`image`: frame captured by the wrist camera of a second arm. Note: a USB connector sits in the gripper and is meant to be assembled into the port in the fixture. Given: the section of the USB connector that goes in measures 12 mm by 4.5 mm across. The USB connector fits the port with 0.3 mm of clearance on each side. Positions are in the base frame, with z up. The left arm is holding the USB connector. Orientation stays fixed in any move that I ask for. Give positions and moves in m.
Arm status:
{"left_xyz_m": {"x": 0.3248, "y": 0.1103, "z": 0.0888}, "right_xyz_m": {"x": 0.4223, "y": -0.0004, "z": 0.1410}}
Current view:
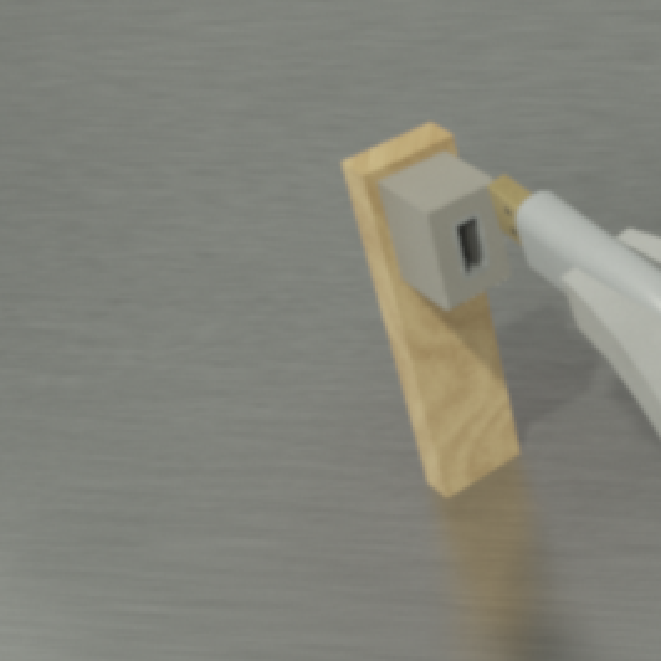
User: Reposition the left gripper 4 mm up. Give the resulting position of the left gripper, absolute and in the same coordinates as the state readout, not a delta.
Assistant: {"x": 0.3248, "y": 0.1103, "z": 0.0928}
